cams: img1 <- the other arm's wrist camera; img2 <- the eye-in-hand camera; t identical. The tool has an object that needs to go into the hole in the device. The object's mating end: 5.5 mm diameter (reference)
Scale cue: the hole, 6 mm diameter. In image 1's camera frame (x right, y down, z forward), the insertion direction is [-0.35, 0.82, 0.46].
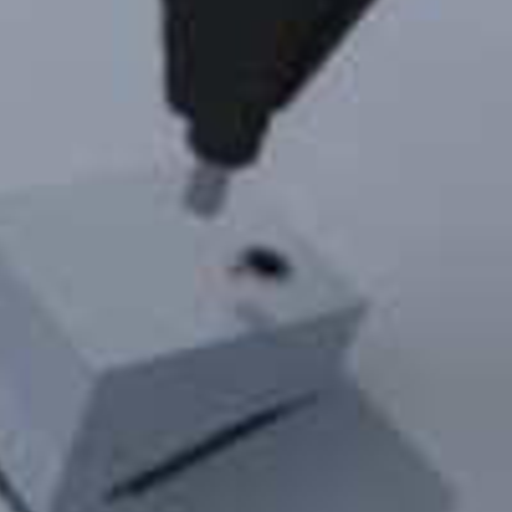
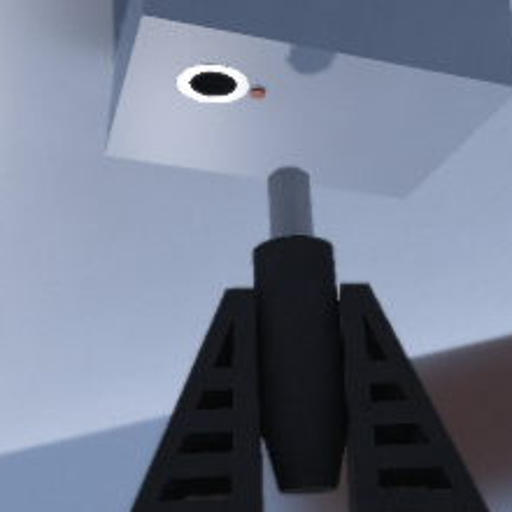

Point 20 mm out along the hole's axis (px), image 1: [313, 149]
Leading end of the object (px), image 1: [199, 208]
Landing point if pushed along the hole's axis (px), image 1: [181, 254]
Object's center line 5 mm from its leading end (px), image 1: [209, 180]
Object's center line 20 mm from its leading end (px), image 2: [297, 320]
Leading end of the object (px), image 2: [288, 172]

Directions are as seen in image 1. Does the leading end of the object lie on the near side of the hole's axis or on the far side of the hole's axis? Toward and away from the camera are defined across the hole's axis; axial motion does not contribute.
Near side

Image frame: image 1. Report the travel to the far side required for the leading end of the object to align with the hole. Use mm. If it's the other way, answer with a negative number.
+5.6
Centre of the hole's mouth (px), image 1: [266, 264]

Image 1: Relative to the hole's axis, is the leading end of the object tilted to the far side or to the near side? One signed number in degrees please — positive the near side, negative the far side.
-4

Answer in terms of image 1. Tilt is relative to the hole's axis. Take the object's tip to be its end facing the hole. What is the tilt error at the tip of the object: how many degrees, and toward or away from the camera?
4° away from the camera
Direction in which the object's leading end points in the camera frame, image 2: [-0.06, -0.90, 0.44]
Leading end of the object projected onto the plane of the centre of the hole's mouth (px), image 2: [288, 118]
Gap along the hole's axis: 8.1 mm
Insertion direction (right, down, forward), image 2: [0.00, -0.90, 0.43]
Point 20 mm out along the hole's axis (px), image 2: [205, 231]
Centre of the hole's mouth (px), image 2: [213, 84]
